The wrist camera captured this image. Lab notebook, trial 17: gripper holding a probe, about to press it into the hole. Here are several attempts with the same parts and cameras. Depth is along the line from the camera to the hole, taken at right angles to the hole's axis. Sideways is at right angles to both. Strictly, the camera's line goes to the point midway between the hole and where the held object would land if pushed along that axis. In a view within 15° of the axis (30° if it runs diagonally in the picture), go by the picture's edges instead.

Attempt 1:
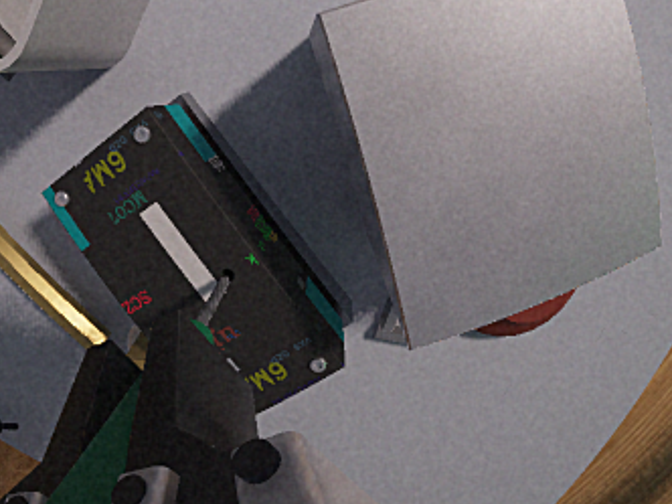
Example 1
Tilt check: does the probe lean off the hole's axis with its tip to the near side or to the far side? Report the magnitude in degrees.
0°

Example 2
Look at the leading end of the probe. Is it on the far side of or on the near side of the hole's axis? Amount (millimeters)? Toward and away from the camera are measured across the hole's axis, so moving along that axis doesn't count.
0.2 mm to the near side

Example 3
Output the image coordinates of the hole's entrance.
(227, 275)

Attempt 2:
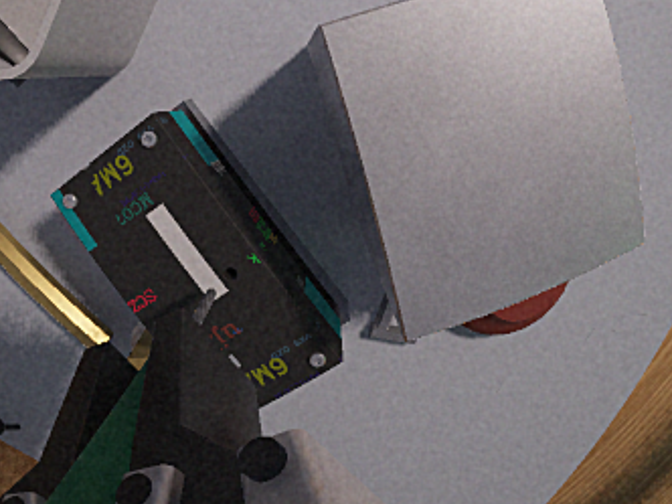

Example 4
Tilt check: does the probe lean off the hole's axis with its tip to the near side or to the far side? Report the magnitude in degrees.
4° to the far side

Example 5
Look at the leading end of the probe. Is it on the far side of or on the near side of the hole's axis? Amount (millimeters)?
3.3 mm to the far side

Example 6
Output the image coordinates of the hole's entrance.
(230, 274)

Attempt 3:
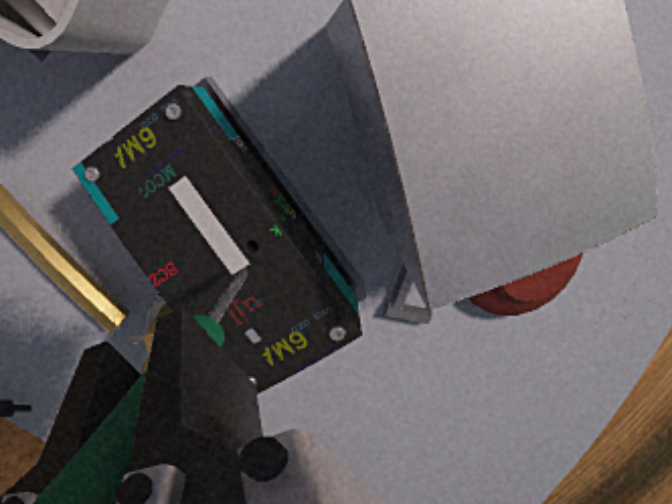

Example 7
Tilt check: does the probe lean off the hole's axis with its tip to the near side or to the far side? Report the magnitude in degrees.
4° to the near side

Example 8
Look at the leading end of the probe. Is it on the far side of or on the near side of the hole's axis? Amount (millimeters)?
2.4 mm to the far side

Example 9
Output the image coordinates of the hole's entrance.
(251, 247)

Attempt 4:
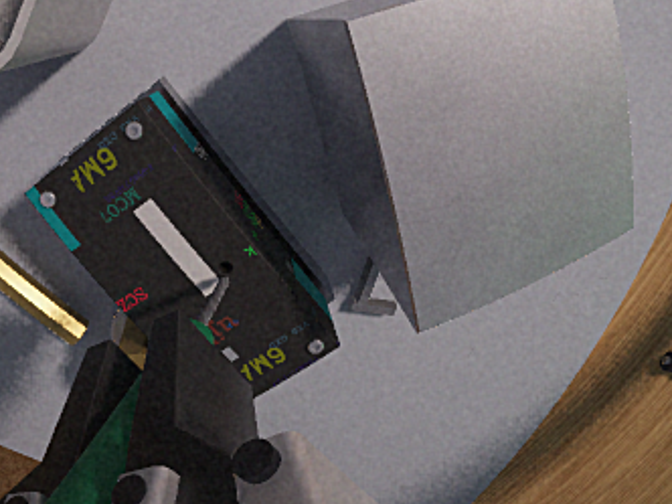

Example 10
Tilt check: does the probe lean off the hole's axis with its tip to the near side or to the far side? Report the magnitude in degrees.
4° to the far side

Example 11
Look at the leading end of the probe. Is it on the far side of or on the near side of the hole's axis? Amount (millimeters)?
1.5 mm to the far side

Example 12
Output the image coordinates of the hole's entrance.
(225, 268)

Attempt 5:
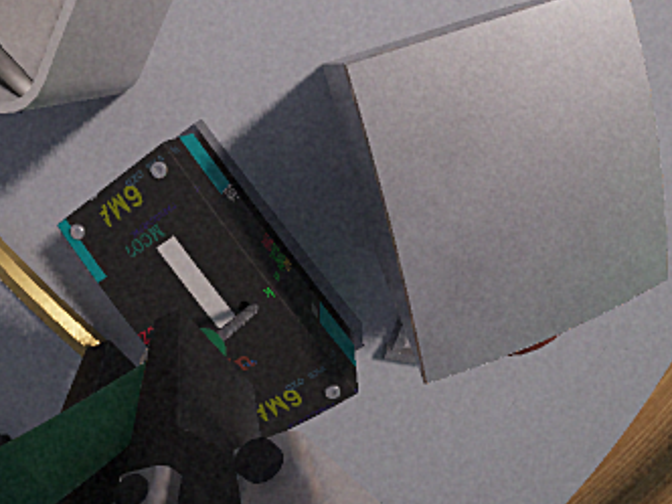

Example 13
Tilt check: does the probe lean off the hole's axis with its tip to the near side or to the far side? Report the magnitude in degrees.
6° to the far side

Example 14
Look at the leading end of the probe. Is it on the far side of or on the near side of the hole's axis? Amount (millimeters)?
3.2 mm to the near side

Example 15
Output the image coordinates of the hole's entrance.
(244, 308)

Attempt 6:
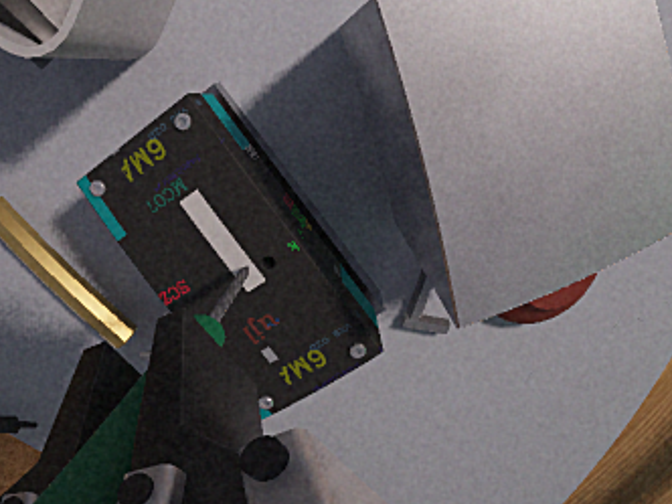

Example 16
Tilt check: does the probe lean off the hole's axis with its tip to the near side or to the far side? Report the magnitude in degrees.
4° to the near side

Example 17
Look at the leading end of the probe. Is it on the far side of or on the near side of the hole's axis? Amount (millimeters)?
1.8 mm to the far side

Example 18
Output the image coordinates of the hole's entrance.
(268, 263)

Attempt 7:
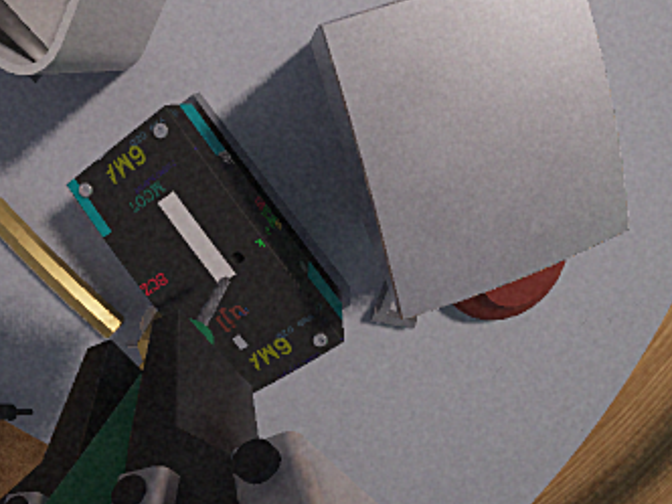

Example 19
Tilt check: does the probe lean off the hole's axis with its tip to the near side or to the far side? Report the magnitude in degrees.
0°

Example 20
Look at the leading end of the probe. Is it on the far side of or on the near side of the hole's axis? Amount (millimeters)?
0.0 mm

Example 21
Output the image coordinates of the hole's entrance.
(237, 258)

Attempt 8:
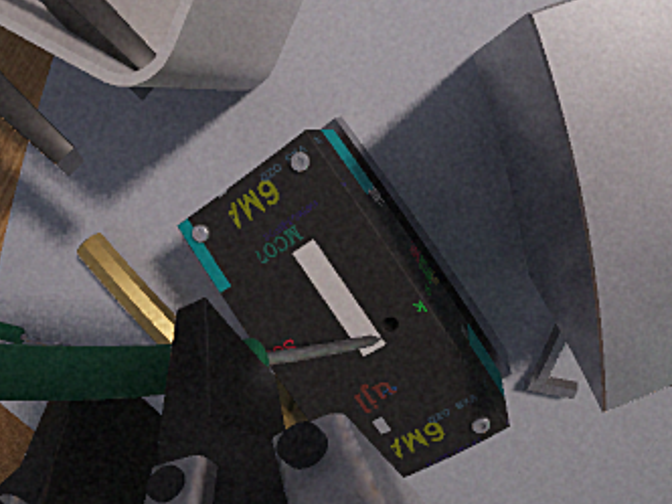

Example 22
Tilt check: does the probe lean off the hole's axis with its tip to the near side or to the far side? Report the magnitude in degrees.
3° to the far side

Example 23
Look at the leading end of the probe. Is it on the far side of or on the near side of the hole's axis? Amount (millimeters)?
3.8 mm to the far side

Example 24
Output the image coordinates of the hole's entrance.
(389, 325)
